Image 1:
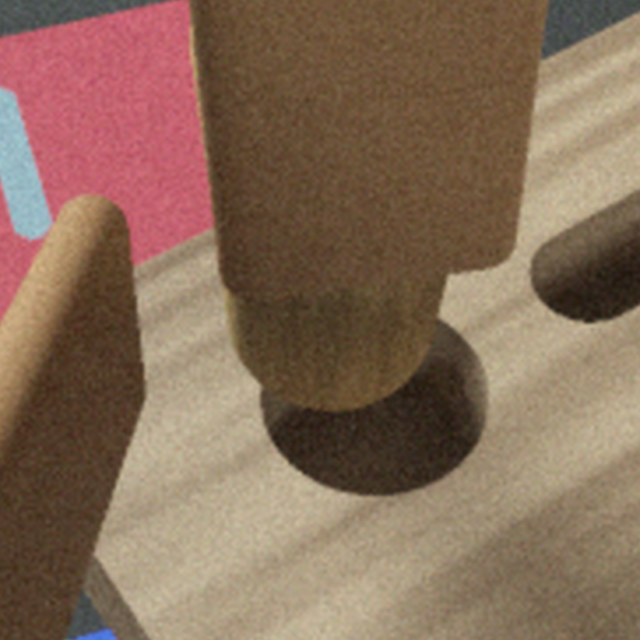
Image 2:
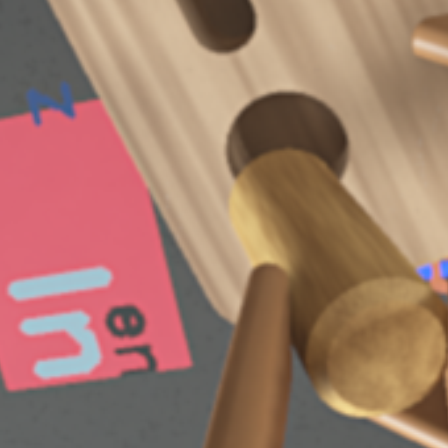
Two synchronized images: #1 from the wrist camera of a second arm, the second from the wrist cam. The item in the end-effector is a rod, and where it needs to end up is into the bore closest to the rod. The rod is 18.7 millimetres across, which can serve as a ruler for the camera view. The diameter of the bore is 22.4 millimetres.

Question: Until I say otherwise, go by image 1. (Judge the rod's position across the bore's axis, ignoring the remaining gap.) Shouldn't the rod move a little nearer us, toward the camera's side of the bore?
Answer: No
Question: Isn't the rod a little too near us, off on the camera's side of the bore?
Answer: Yes
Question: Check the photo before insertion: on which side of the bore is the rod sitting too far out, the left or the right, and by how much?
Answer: The left, 4.1 mm
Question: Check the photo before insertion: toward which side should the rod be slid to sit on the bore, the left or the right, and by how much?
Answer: The right, 4.1 mm
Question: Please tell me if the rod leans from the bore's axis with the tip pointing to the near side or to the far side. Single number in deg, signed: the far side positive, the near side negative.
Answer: 17
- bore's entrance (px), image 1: (375, 395)
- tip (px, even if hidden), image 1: (331, 316)
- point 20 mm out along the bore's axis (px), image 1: (377, 274)
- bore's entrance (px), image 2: (287, 151)
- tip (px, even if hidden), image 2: (281, 199)
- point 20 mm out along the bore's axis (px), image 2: (278, 185)
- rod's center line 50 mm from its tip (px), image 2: (370, 332)
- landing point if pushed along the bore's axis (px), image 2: (288, 173)
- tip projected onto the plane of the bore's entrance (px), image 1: (333, 402)
